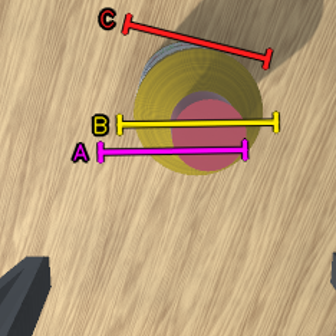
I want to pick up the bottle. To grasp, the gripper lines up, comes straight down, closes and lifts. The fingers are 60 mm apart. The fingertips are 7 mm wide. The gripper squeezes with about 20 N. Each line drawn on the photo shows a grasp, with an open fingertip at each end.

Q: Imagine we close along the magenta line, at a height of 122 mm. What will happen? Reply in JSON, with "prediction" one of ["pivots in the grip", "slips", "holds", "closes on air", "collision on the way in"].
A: {"prediction": "slips"}
